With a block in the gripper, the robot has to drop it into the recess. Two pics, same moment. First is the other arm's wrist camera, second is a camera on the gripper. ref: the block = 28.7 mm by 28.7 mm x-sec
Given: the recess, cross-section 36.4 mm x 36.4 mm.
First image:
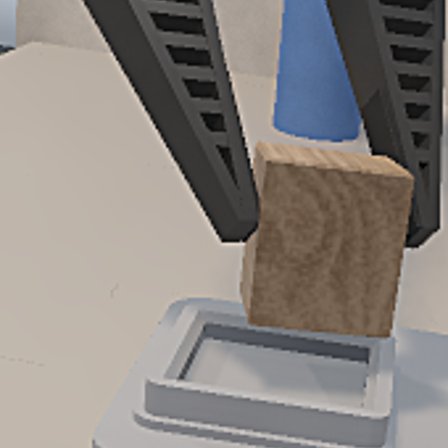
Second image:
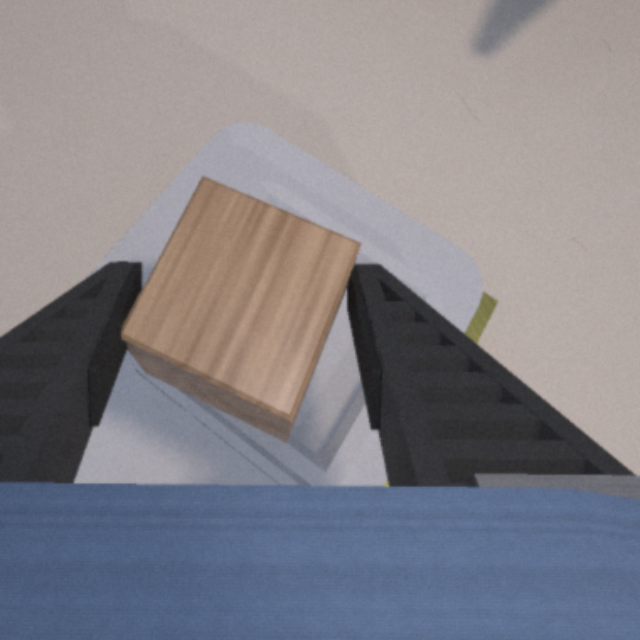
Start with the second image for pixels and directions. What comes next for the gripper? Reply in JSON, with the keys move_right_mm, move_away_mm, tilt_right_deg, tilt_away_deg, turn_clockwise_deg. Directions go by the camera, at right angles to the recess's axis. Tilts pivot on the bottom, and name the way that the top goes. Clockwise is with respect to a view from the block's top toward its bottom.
{"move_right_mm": 8.5, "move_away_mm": 7.1, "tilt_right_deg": 2, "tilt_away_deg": 6, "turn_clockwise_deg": 11}

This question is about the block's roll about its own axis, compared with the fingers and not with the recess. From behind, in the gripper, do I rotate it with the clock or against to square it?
against

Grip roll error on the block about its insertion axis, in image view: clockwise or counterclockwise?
clockwise
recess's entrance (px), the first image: (279, 356)
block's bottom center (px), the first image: (311, 315)
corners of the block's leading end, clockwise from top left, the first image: (242, 294), (365, 306), (386, 338), (250, 325)
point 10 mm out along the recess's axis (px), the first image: (285, 310)
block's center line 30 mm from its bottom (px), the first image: (330, 170)
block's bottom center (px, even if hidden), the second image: (247, 333)
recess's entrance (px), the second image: (294, 317)
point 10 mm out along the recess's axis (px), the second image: (298, 299)
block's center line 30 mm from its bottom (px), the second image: (243, 291)
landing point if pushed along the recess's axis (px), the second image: (246, 343)
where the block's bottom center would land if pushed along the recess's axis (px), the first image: (307, 342)

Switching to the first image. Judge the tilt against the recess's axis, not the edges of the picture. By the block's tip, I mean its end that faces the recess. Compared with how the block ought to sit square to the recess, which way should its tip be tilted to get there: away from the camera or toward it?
Away from the camera

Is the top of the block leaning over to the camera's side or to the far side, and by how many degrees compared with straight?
To the far side, 7 degrees.

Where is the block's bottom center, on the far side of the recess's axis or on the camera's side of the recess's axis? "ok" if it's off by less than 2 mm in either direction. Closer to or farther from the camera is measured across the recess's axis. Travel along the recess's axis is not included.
far side

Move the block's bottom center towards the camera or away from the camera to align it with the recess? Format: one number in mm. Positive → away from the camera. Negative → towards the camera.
-9.7
